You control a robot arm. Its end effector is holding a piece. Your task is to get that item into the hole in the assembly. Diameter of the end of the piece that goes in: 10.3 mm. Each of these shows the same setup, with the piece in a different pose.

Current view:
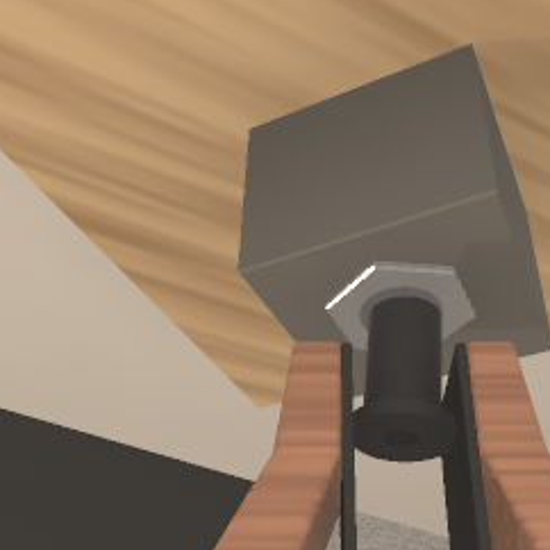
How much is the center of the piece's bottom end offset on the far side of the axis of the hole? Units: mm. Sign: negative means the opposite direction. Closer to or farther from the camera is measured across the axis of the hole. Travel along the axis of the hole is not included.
-4.5
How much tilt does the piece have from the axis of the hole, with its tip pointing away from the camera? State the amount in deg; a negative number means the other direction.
-2
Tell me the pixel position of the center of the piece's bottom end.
[405, 318]
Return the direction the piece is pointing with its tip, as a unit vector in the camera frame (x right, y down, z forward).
[0.08, -0.85, 0.52]

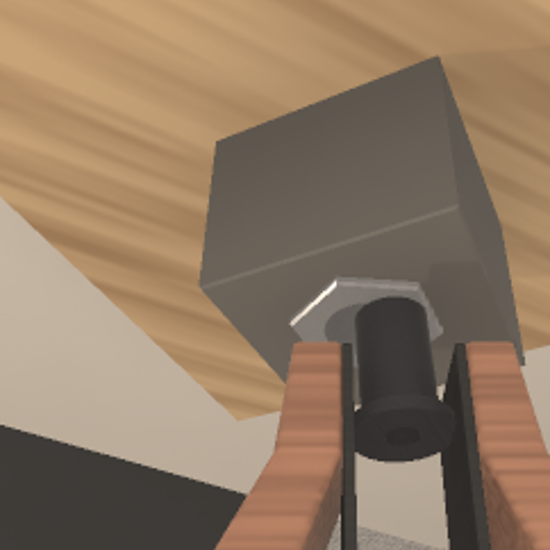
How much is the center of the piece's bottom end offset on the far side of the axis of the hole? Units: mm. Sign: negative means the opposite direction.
-3.3
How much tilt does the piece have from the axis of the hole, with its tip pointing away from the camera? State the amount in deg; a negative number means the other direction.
0
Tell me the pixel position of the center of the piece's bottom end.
[390, 320]
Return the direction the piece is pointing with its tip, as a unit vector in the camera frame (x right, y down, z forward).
[-0.03, -0.83, 0.56]

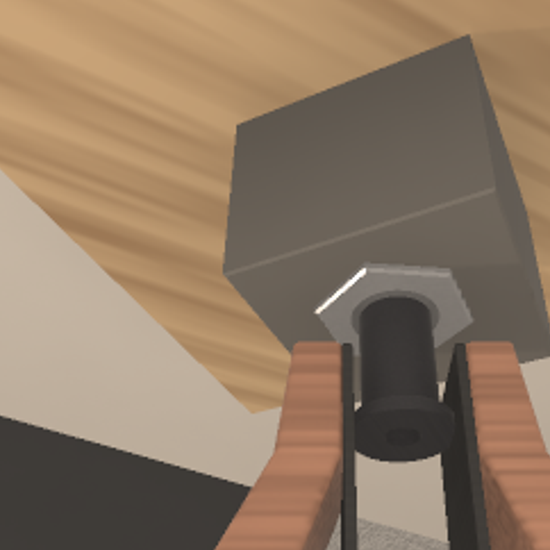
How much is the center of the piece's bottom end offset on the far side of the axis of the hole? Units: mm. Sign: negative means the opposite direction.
0.0
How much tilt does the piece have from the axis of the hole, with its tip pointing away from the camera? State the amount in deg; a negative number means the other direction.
0
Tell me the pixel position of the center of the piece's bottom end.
[395, 319]
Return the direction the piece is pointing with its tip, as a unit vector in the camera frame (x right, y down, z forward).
[0.00, -0.83, 0.55]

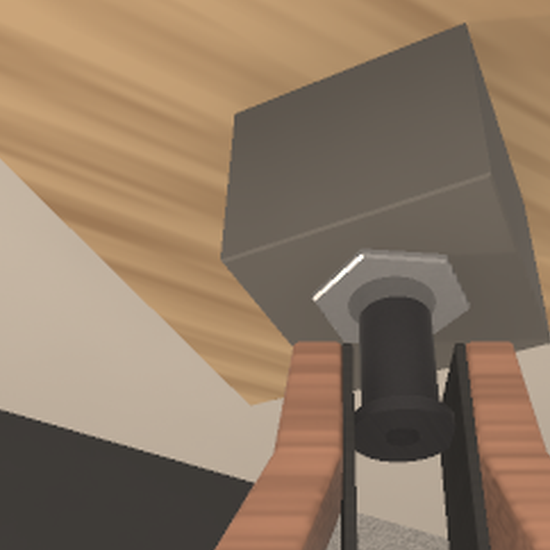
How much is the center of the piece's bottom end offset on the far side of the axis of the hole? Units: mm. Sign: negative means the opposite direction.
0.5
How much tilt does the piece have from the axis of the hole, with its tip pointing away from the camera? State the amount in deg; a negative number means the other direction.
0
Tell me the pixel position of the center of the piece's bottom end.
[395, 319]
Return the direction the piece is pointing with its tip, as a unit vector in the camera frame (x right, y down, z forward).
[0.00, -0.83, 0.55]

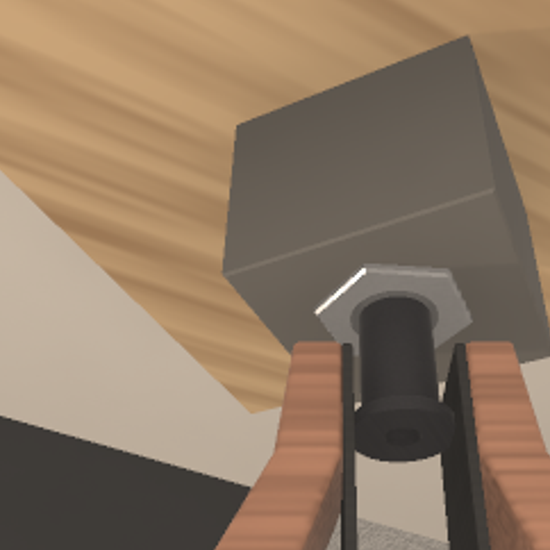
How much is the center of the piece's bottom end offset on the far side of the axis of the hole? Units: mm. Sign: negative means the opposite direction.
-0.1
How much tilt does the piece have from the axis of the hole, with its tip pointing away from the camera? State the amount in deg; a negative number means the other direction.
0
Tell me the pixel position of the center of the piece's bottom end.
[394, 319]
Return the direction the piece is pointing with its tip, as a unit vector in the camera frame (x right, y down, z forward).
[0.00, -0.83, 0.55]

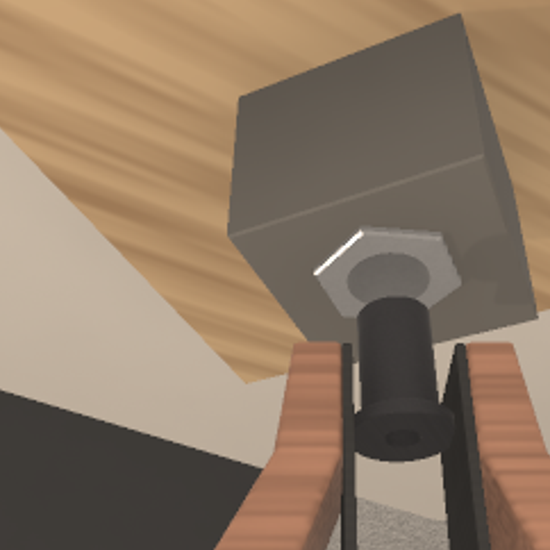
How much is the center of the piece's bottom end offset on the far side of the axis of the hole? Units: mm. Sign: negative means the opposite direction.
-2.7
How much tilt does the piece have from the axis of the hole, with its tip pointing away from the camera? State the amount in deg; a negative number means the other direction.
-1
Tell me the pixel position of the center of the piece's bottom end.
[393, 318]
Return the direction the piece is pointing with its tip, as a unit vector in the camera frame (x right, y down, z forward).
[-0.02, -0.85, 0.53]

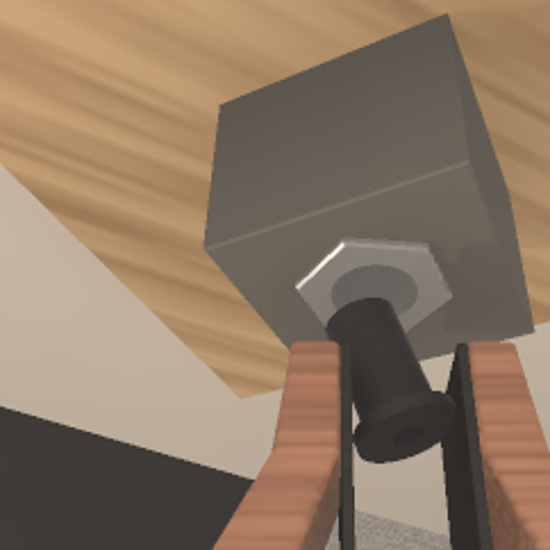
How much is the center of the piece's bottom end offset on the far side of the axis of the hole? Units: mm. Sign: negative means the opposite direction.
0.6
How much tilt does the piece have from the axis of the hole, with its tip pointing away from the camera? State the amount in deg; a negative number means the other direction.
-2
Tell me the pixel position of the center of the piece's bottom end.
[359, 322]
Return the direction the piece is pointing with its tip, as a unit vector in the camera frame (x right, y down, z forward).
[-0.31, -0.80, 0.52]

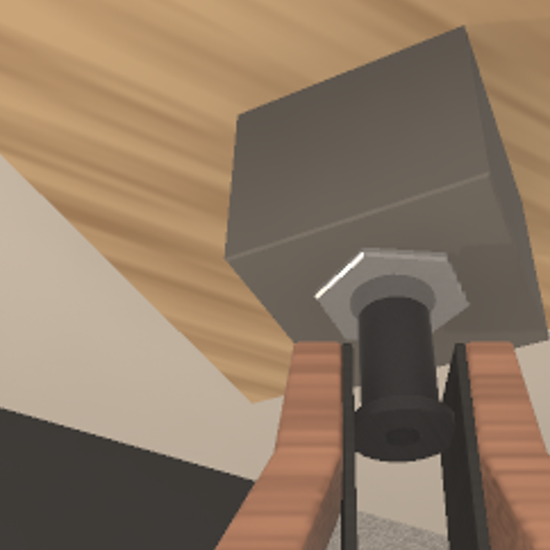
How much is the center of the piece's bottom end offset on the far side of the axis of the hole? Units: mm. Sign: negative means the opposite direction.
-1.0
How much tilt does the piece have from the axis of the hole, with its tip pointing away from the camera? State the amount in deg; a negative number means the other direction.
0
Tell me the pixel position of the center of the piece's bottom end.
[393, 319]
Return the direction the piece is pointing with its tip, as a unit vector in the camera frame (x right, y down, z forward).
[-0.01, -0.83, 0.55]
